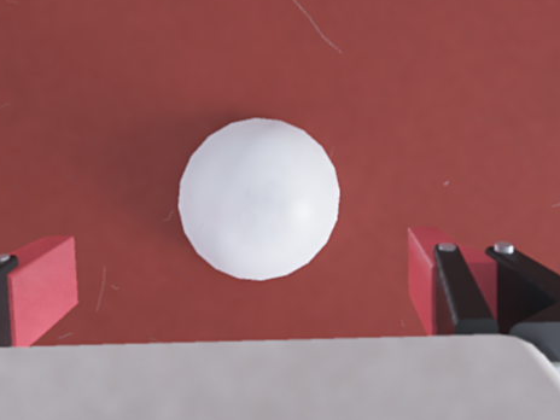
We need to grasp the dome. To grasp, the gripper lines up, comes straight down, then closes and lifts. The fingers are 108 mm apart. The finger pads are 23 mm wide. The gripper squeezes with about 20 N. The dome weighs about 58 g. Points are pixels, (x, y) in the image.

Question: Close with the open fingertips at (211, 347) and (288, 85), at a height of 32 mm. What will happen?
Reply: It slips out as the fingers close.
